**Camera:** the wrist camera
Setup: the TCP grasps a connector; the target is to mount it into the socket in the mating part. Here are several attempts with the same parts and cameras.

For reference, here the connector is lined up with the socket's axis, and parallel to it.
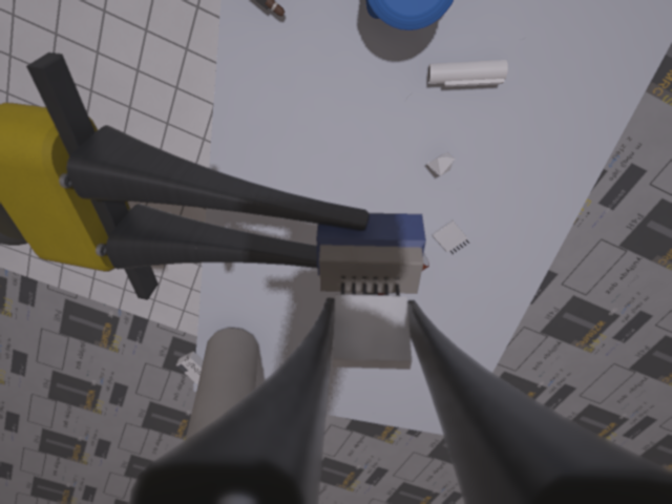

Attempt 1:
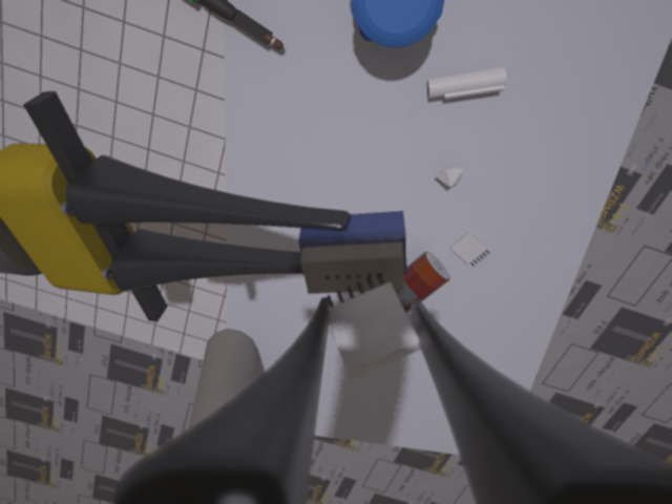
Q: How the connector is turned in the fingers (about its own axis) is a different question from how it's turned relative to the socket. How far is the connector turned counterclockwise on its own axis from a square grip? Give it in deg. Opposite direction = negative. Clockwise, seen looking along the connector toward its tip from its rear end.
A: 18
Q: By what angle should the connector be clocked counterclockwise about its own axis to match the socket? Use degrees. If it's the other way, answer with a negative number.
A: -12
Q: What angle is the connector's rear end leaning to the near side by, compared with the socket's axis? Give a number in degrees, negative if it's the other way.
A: -3
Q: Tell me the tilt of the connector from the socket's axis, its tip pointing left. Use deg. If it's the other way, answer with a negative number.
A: 19
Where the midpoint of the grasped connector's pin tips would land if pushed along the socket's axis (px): [353, 276]
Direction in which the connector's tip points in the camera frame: [-0.28, -0.67, 0.68]

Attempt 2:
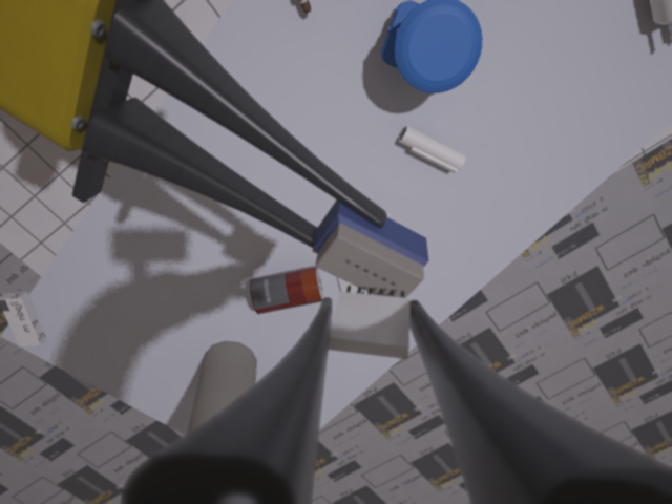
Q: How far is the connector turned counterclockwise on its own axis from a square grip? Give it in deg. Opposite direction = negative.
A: -1
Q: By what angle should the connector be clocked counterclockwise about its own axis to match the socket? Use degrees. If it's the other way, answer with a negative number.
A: -29
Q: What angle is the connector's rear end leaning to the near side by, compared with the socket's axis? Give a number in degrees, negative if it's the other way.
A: 10
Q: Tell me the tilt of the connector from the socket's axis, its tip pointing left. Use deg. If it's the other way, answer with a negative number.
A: -4
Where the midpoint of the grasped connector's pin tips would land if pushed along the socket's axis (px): [375, 282]
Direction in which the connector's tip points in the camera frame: [0.15, -0.49, 0.86]

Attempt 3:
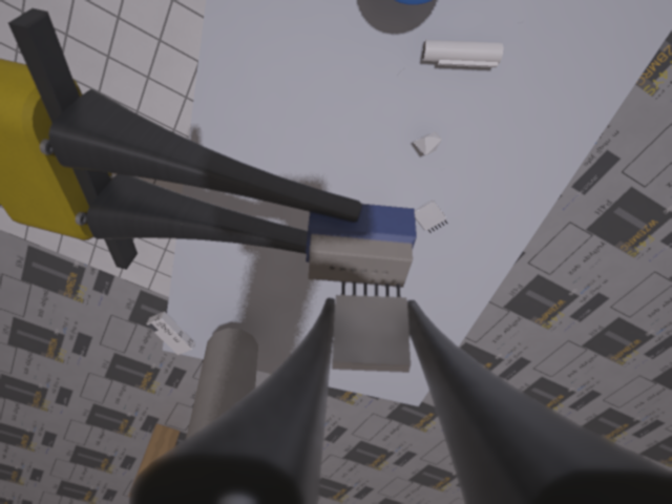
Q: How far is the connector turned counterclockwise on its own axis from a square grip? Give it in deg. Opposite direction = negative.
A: 0
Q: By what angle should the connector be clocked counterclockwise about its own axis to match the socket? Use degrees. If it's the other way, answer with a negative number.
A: -5
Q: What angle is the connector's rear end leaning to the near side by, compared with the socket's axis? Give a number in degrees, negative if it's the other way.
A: 0
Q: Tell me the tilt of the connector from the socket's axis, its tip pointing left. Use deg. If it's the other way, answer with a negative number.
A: 0
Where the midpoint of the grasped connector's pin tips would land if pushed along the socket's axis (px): [370, 271]
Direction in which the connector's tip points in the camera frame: [0.05, -0.76, 0.64]

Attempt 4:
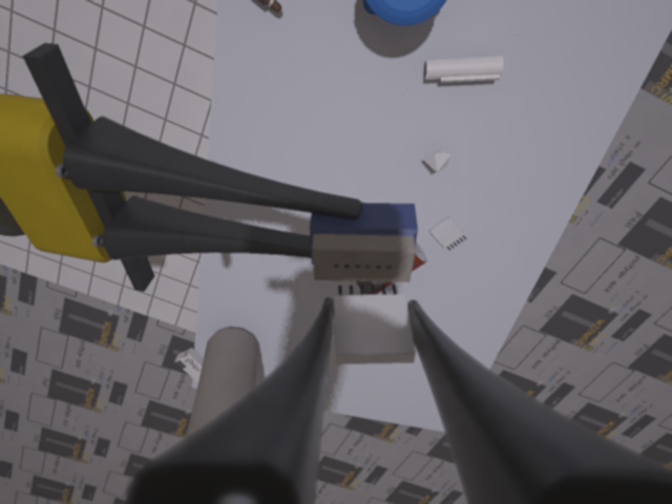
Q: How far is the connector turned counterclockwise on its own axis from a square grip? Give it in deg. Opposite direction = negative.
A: 0
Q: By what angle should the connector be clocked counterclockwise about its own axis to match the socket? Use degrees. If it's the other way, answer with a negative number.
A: 0
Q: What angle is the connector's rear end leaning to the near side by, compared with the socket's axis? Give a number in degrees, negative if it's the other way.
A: 6
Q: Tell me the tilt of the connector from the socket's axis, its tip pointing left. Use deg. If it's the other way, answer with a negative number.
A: 4
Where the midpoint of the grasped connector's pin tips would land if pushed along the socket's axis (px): [366, 271]
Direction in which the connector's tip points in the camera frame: [-0.03, -0.63, 0.77]

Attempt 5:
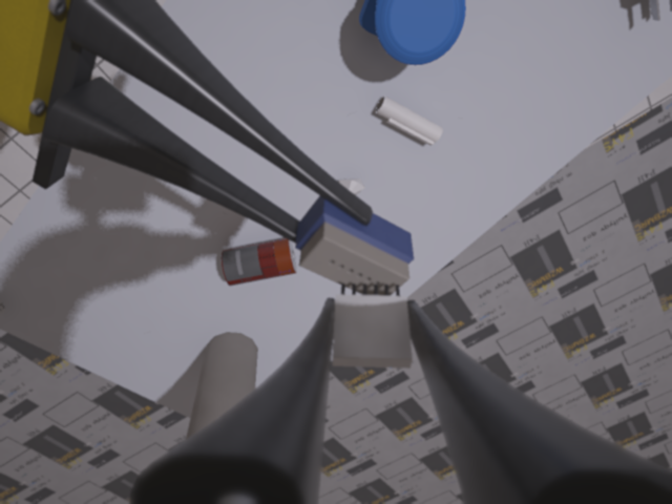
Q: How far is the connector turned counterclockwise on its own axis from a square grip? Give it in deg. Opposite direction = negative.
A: 0
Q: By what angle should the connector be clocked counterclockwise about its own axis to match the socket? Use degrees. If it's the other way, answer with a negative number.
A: -33
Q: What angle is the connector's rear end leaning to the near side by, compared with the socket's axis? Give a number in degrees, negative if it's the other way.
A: 1
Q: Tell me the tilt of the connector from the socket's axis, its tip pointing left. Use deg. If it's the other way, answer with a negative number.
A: 0
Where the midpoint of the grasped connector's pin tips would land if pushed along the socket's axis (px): [370, 280]
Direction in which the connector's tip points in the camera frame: [0.04, -0.69, 0.73]

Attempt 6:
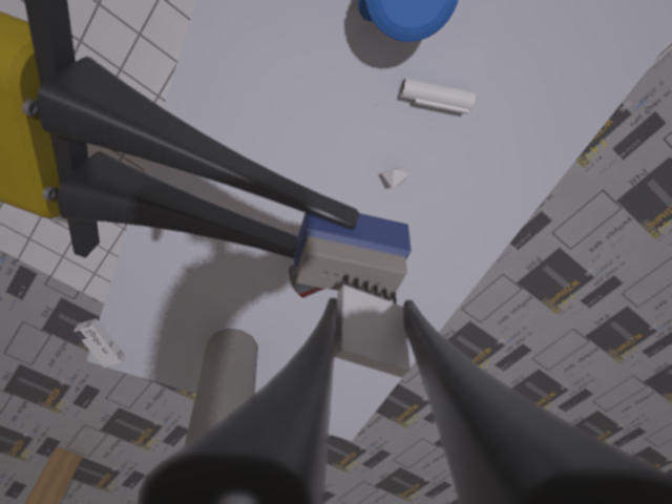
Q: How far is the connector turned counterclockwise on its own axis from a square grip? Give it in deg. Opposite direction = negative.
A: -27
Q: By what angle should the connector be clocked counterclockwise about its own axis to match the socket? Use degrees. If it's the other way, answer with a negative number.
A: 12
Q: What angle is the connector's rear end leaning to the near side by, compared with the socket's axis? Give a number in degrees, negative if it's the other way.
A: 0
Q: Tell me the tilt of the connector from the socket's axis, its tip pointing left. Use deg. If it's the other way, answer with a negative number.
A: 0
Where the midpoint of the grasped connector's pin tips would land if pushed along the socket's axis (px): [371, 282]
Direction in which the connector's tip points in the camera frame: [0.03, -0.71, 0.70]

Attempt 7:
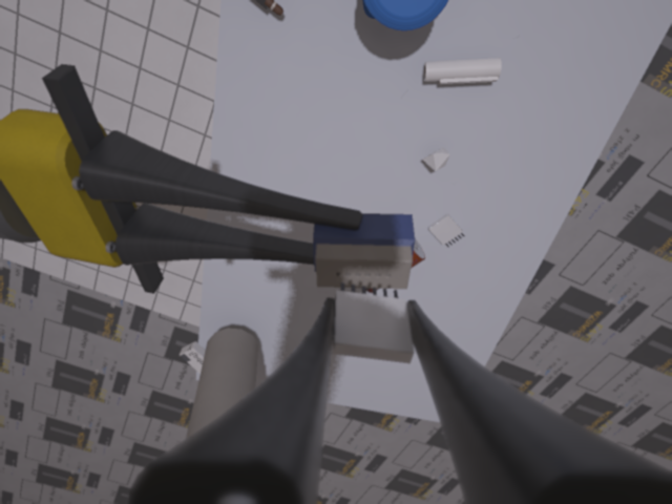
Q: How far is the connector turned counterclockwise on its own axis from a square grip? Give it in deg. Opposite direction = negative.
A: -8
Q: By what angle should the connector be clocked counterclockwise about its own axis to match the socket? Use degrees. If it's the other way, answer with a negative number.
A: 9
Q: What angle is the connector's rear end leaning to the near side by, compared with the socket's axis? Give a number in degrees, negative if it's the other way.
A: 13
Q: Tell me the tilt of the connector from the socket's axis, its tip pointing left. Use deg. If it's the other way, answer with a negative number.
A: 2
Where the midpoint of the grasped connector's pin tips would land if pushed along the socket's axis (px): [368, 263]
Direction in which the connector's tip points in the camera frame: [0.02, -0.56, 0.83]
